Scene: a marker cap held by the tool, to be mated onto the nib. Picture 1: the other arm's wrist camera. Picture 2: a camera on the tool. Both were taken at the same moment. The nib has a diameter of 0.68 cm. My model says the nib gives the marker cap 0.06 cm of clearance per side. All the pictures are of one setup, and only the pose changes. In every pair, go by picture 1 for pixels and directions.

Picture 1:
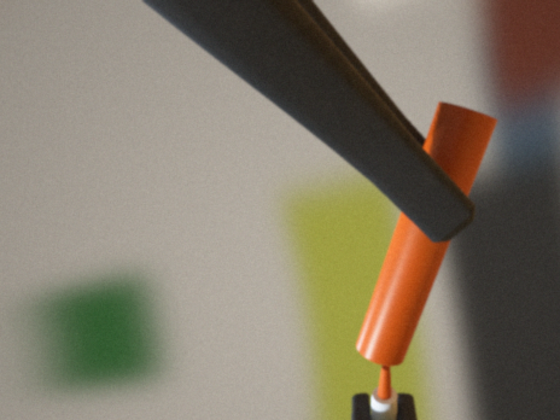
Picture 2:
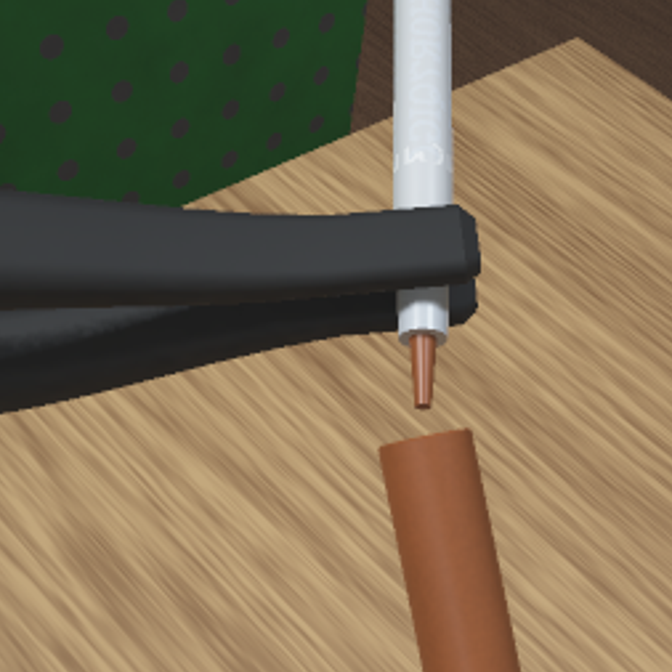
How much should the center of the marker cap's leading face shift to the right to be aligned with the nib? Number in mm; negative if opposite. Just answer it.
1.6

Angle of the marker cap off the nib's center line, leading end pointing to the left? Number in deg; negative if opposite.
16

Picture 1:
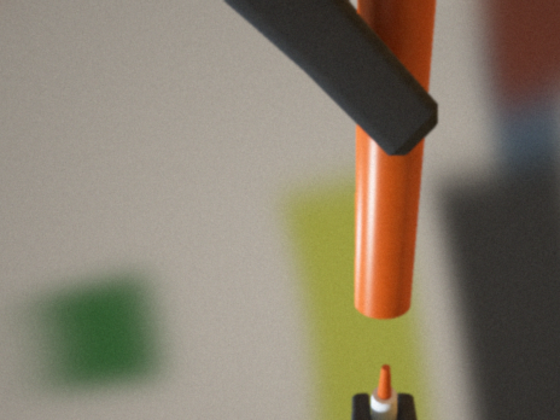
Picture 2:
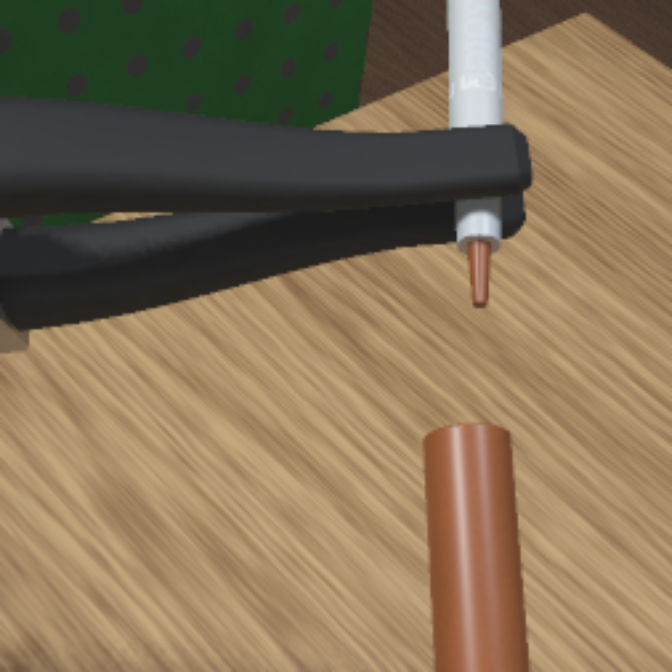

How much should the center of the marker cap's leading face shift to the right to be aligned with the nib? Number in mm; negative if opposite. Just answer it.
1.3

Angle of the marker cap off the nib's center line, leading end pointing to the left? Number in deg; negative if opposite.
0

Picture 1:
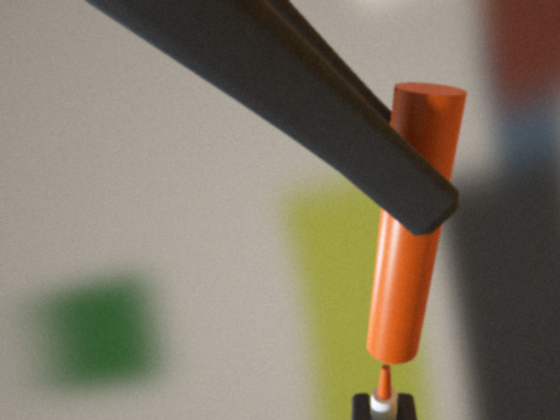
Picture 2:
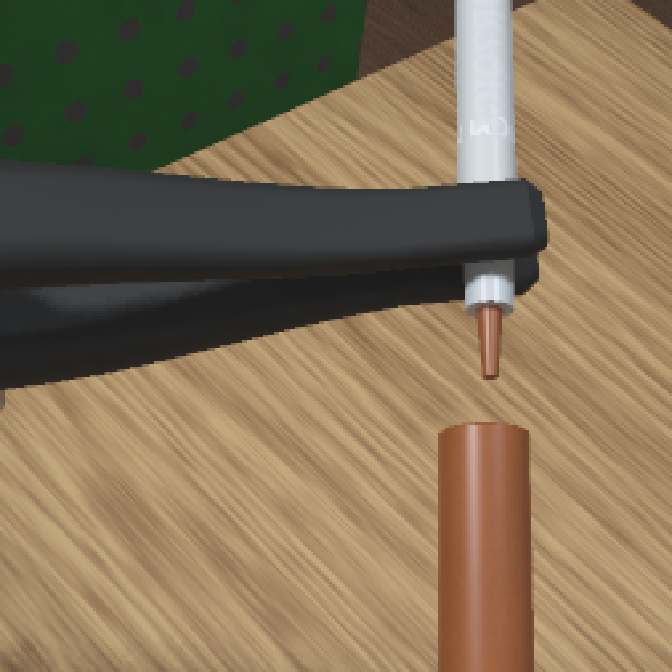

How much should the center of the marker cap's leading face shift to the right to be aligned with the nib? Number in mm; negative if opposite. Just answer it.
-1.1

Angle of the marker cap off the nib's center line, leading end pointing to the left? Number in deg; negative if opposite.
4

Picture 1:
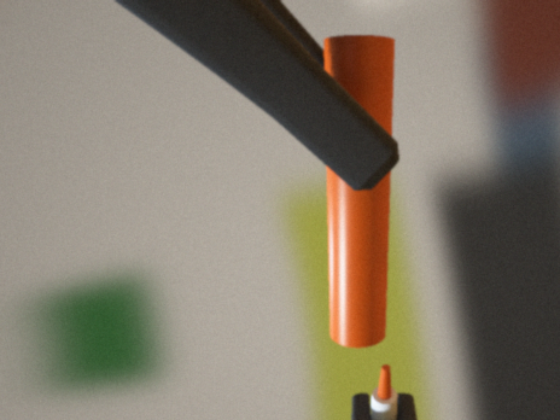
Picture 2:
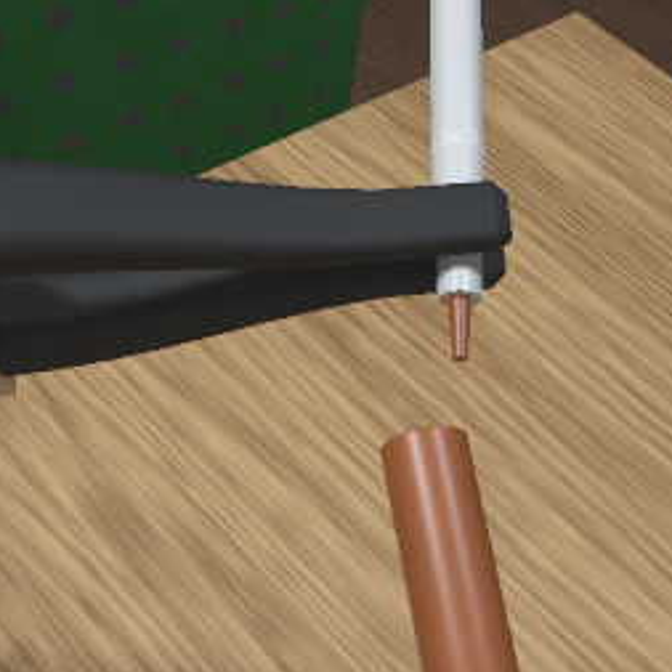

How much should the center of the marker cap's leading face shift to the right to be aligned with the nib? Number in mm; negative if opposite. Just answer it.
6.2

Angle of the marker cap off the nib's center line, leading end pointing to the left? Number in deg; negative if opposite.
0

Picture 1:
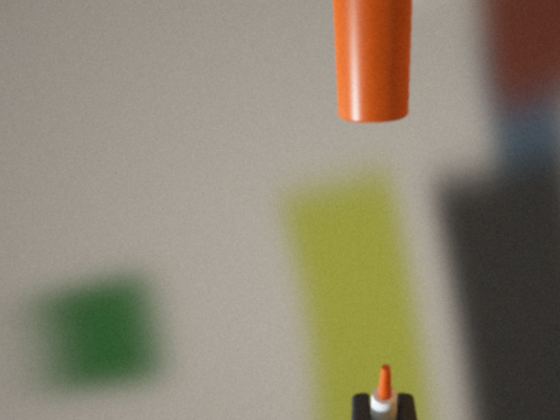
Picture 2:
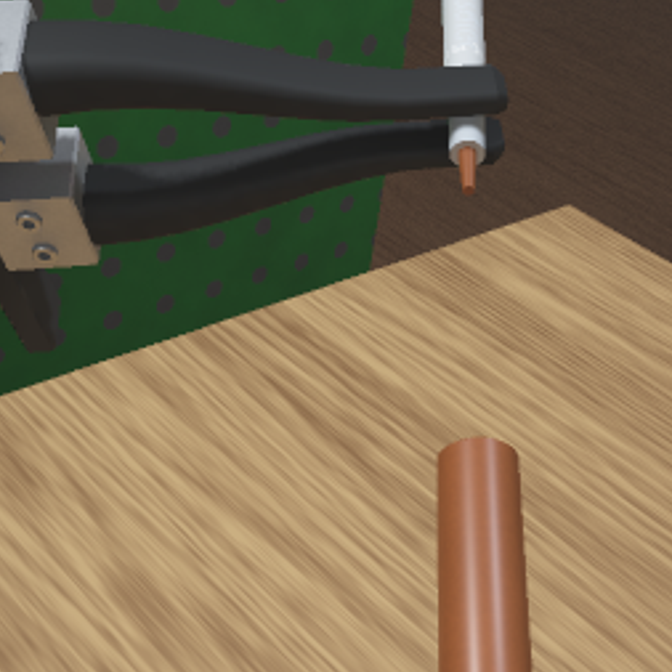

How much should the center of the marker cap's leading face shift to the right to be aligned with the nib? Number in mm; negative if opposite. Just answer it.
4.0

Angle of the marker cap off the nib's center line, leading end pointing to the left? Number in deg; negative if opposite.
-1
